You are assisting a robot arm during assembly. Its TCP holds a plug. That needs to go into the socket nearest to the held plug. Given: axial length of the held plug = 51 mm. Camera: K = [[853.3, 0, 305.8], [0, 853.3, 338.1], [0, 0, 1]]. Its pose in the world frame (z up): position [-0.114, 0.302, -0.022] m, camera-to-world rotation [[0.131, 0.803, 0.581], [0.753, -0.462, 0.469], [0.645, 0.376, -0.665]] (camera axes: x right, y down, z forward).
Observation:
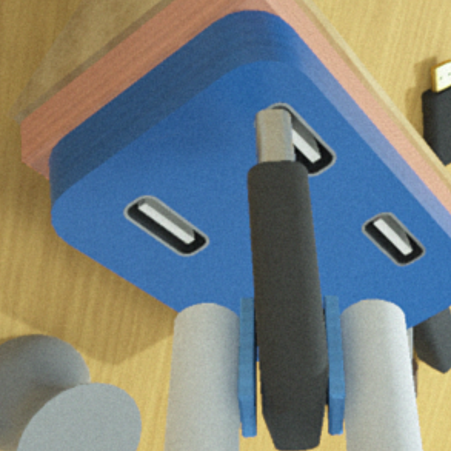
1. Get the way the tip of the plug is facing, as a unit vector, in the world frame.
[-0.42, 0.57, -0.71]

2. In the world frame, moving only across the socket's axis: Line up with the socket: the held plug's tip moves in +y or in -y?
+y

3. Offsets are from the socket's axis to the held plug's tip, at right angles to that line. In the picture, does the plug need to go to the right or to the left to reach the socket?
It needs to go to the right.

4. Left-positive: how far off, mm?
4.2 mm

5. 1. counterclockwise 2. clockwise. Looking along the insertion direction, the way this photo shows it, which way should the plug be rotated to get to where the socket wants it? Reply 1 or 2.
1

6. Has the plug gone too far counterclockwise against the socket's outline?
No

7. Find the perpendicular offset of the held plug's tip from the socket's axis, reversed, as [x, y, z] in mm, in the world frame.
[8.2, 6.1, 0.1]

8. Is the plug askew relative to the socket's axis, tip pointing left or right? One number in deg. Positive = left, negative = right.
-8

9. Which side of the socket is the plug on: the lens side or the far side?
the lens side

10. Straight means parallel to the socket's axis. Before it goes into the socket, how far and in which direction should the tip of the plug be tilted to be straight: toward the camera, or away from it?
4° away from the camera

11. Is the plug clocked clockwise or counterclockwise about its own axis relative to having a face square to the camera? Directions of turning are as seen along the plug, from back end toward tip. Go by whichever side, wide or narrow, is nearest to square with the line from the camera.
clockwise

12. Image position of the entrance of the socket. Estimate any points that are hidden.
[296, 141]

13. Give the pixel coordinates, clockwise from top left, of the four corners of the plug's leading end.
[253, 109], [290, 107], [290, 182], [257, 184]

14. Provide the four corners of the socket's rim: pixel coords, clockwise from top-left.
[252, 121], [281, 101], [337, 159], [309, 177]

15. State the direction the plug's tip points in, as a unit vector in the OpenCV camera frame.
[-0.08, -0.87, 0.49]

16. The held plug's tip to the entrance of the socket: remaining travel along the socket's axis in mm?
9.9 mm

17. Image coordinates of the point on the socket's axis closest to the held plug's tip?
[307, 179]

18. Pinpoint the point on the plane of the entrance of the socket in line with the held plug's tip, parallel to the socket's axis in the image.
[262, 108]
